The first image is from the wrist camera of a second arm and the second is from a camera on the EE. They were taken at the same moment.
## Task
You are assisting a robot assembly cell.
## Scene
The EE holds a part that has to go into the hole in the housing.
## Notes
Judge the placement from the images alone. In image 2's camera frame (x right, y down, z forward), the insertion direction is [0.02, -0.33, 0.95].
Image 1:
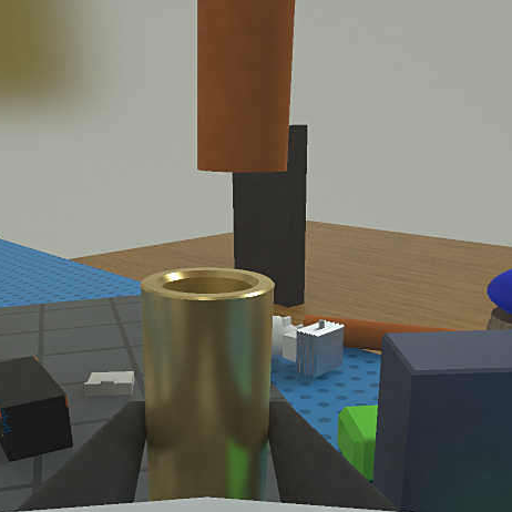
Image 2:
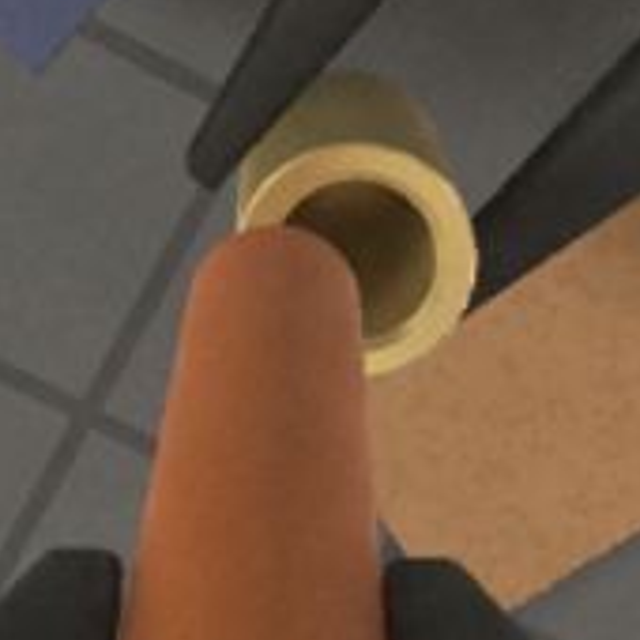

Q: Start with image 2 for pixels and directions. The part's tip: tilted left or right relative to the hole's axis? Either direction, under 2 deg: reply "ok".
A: ok

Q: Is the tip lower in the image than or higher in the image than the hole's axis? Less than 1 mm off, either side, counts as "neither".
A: neither

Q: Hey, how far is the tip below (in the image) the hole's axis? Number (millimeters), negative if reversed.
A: -0.1

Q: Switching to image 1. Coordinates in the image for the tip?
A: (241,169)

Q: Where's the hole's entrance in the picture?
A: (207,281)

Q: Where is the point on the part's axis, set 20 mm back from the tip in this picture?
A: (245,39)

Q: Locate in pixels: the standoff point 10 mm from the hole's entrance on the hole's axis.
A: (207,223)

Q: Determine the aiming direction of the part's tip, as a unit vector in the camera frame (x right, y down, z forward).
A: [-0.01, 0.93, 0.38]

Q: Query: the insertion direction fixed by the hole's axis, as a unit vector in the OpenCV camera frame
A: [0.00, 0.92, 0.39]

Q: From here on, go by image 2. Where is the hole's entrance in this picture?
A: (354,263)

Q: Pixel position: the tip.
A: (274,309)

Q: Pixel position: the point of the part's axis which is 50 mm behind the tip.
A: (262,494)

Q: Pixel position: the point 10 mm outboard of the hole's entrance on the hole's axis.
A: (358,288)

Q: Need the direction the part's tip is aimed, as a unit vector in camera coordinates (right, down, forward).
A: [0.04, -0.33, 0.94]

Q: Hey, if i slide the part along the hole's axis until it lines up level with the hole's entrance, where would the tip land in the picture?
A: (274,262)

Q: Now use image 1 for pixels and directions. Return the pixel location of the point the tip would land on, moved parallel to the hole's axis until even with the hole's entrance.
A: (239,274)
